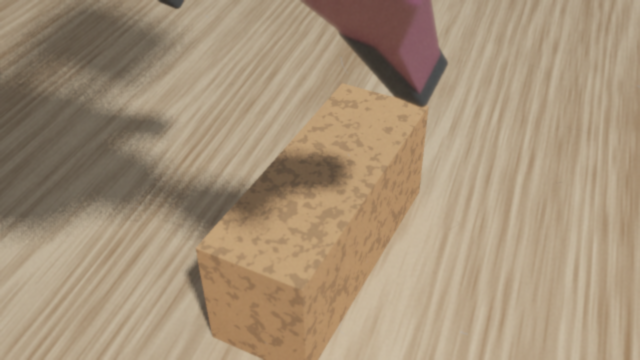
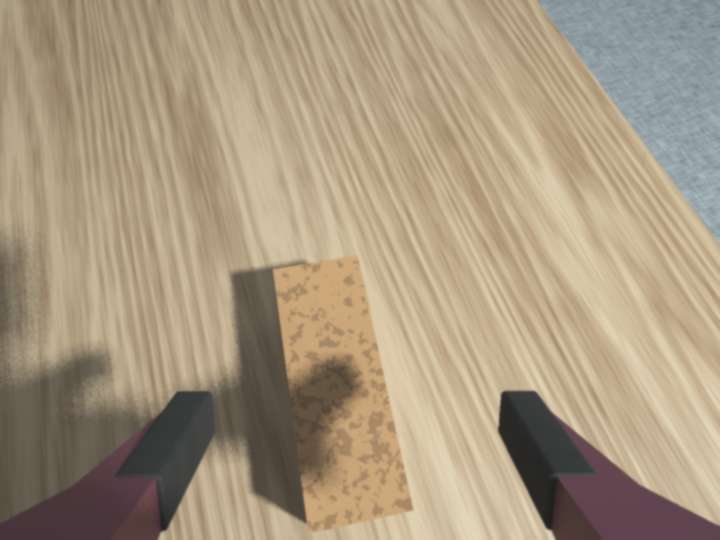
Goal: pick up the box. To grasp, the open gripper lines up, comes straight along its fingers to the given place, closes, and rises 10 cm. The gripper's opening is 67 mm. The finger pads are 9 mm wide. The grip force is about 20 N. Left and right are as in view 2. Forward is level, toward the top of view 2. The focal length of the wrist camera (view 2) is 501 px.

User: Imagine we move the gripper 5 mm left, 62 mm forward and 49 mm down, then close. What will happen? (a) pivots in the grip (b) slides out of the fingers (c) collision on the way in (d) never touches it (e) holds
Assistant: d
